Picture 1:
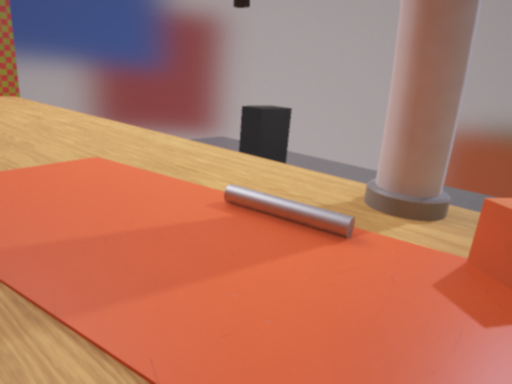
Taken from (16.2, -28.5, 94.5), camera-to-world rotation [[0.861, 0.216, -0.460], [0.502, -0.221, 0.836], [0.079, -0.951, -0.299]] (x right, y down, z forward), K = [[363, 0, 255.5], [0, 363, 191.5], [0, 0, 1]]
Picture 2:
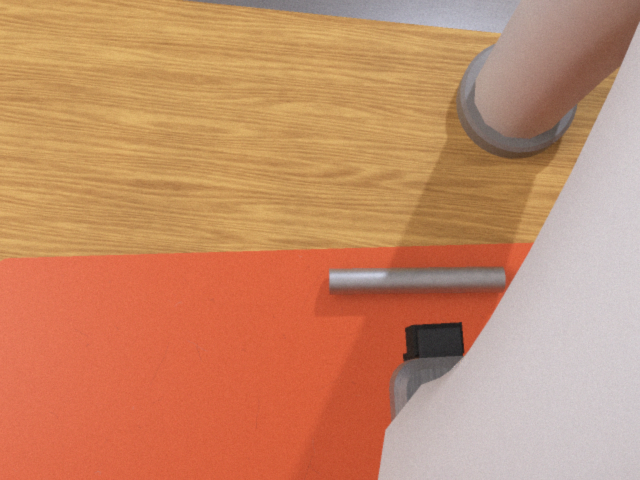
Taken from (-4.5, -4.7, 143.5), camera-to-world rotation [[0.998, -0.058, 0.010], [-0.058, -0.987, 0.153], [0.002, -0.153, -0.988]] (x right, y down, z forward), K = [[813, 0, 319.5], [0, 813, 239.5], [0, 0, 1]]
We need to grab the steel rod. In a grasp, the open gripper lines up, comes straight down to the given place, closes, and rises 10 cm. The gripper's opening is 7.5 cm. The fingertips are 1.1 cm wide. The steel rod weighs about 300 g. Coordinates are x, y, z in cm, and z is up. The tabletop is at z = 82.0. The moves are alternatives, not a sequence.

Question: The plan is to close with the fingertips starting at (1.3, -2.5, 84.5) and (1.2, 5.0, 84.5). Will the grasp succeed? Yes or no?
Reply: No

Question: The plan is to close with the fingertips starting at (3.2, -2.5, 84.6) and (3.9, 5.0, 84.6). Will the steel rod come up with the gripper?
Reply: No

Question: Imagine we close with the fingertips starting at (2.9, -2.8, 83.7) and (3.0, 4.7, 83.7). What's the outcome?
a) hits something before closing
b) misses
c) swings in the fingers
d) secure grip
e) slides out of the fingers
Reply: e

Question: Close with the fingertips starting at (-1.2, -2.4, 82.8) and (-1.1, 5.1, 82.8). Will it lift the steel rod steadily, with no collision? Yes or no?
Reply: Yes

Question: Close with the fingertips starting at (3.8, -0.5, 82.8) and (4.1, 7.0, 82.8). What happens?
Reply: It's held firmly, and lifts cleanly.

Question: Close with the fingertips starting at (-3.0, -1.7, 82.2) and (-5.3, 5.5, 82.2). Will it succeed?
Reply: No

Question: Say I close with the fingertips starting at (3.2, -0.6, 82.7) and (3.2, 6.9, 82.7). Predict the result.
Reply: It's held firmly, and lifts cleanly.

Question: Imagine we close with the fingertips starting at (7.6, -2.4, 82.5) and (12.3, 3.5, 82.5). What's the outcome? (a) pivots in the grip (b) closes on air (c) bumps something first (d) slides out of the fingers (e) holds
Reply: d
